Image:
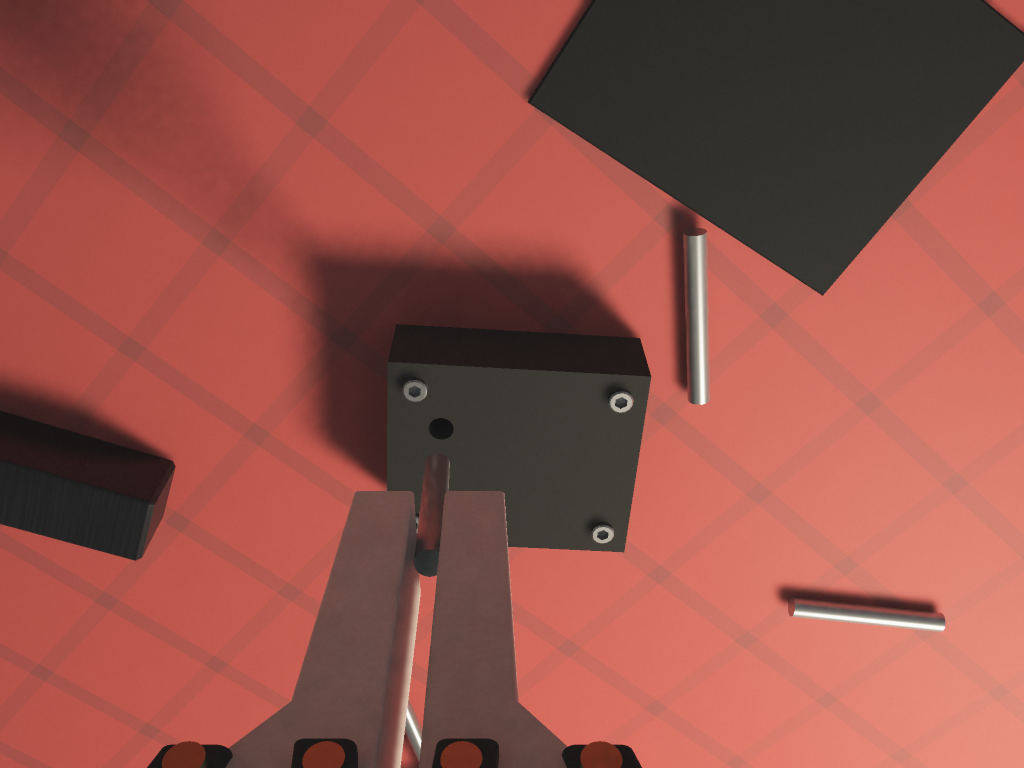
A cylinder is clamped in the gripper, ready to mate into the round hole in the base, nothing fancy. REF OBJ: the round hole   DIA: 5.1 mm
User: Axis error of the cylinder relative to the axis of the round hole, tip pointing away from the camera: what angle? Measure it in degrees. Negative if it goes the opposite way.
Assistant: 10
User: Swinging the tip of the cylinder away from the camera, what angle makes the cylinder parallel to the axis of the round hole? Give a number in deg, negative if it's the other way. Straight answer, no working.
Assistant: -10
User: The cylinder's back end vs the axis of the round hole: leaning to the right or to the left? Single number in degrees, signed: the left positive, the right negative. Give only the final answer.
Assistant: -1
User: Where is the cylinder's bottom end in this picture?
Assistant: [437, 463]
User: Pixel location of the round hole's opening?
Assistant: [441, 428]
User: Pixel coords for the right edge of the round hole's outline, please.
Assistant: [453, 430]
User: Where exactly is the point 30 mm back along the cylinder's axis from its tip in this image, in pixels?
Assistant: [431, 537]
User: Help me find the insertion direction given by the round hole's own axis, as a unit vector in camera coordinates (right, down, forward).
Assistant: [-0.01, -0.48, 0.88]
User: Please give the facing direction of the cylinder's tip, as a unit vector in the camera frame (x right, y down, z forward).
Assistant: [-0.04, -0.32, 0.95]
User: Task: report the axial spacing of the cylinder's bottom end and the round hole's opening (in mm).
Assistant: 13 mm
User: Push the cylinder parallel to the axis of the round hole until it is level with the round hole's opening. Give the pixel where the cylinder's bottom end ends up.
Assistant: [441, 428]
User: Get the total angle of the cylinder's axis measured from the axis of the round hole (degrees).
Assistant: 10°
